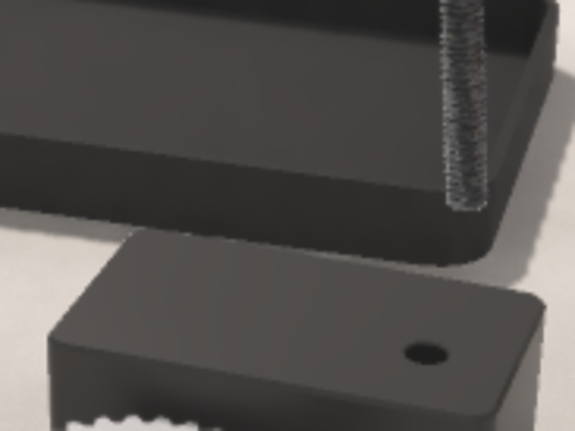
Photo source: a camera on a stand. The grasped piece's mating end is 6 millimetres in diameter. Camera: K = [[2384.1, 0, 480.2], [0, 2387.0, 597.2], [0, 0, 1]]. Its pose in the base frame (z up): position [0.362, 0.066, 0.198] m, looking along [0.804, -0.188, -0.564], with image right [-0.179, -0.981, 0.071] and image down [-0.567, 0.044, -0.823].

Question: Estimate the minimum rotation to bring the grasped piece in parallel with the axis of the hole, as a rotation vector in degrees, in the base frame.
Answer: [5, -3, 0]
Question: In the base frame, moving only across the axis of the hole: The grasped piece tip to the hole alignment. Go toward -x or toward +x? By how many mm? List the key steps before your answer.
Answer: Move to the right ≈ -4.3 mm, along [-0.20, -0.98, 0.00]
Move further from the camera ≈ 3.6 mm, along [0.98, -0.20, 0.00]
x: -4.3 × -0.2 + 3.6 × 0.98 = 4.4 mm
Answer: +x, 4.4 mm
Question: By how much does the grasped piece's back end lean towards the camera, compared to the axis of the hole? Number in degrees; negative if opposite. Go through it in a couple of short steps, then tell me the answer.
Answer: If it were straight, the grasped piece would be seen about 65° from end-on
It's seen about 67° from end-on
Its back end leans 67 - 65 = 2° further from the camera, so its lower end points nearer to the camera
Answer: -2
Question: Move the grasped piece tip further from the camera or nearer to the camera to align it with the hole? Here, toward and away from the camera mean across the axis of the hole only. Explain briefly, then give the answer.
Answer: Lower end at [467, 202], hole at [426, 352]
Gap along the axis ≈ 26.4 mm
Pushed straight in, it lands at [455, 366]
Its miss has a component of 11.7 px nearer to the camera
Scale that way ≈ 3.26 px/mm
Offset = 11.7 / 3.26 = 3.6 mm
Answer: Further
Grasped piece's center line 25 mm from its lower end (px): [462, 31]
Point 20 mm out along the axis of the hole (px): [434, 230]
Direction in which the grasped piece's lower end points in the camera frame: [0.02, 0.84, 0.54]
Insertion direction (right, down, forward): [-0.07, 0.82, 0.56]
